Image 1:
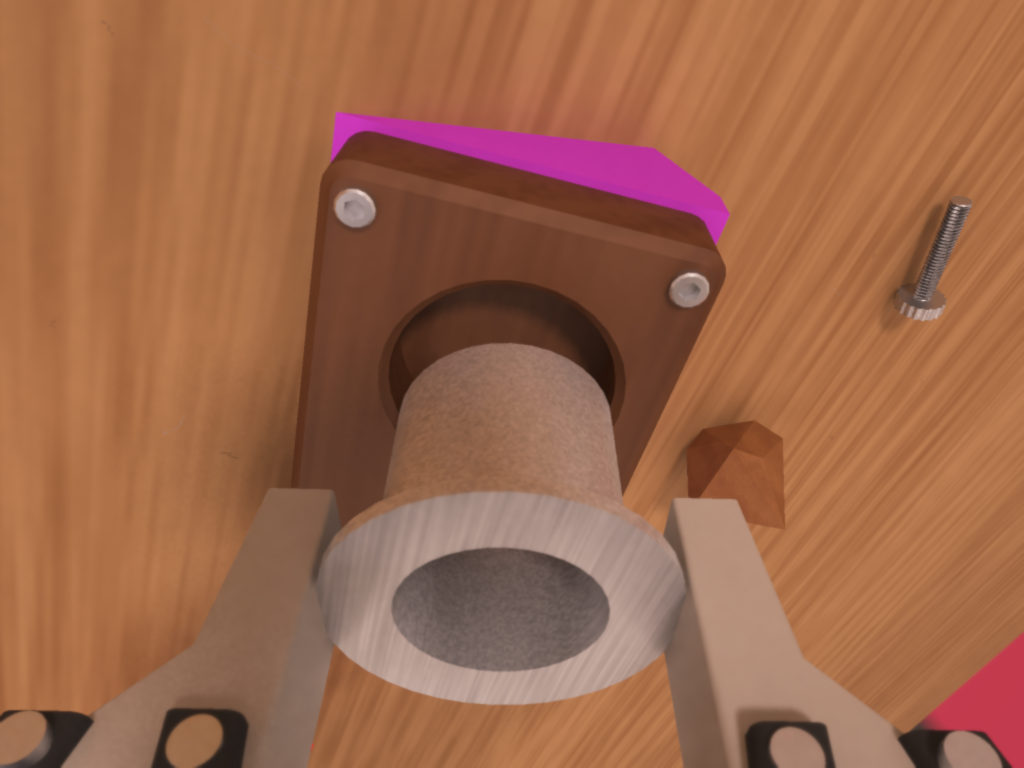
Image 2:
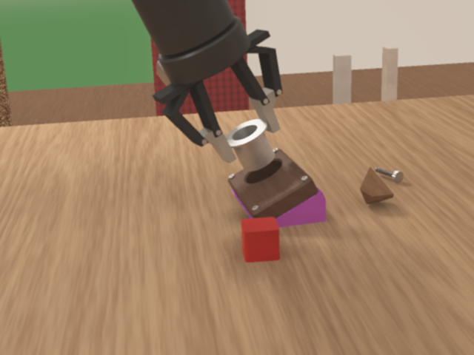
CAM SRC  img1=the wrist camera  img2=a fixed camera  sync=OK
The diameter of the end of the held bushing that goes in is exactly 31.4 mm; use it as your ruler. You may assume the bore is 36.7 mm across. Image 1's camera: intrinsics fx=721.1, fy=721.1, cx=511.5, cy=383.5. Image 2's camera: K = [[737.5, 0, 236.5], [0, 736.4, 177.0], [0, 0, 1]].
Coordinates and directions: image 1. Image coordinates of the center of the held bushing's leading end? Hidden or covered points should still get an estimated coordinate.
[505, 428]
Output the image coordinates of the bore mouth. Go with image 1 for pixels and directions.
[501, 390]
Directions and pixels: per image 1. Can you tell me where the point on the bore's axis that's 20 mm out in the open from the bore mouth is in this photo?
[495, 476]
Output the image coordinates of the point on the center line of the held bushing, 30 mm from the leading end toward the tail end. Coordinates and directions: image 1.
[500, 604]
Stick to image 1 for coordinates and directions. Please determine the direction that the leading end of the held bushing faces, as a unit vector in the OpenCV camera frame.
[0.01, -0.64, 0.77]
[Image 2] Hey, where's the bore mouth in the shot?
[263, 170]
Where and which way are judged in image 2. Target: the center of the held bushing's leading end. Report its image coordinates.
[258, 161]
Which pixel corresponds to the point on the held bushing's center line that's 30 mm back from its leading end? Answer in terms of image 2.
[245, 133]
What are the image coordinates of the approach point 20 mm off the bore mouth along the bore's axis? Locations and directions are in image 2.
[253, 152]
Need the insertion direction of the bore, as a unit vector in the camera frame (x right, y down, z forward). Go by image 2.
[0.46, 0.80, 0.38]
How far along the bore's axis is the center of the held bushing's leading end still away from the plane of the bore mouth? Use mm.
10.0 mm
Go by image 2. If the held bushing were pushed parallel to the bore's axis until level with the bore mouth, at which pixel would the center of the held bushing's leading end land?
[263, 170]
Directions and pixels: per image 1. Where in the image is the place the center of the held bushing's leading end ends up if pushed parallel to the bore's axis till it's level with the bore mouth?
[507, 388]
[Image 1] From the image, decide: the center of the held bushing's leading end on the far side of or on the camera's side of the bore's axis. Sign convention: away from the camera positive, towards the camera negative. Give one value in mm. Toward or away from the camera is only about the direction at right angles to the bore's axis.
-0.4
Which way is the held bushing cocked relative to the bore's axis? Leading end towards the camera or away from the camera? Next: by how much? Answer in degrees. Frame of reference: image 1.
towards, 4°
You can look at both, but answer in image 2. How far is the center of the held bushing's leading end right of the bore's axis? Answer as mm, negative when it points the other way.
+0.8
